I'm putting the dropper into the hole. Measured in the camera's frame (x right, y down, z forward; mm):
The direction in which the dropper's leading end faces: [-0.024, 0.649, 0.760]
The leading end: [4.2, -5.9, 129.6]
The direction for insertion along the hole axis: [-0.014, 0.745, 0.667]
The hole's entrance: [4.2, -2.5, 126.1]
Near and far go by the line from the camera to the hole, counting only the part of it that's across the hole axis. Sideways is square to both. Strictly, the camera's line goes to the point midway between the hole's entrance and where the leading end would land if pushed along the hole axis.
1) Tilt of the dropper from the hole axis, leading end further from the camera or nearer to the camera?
Further

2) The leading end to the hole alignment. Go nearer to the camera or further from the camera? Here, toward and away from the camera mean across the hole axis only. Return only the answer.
Nearer

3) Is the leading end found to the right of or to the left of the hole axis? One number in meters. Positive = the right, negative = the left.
-0.0002

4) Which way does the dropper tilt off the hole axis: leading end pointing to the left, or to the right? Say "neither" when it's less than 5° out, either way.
neither
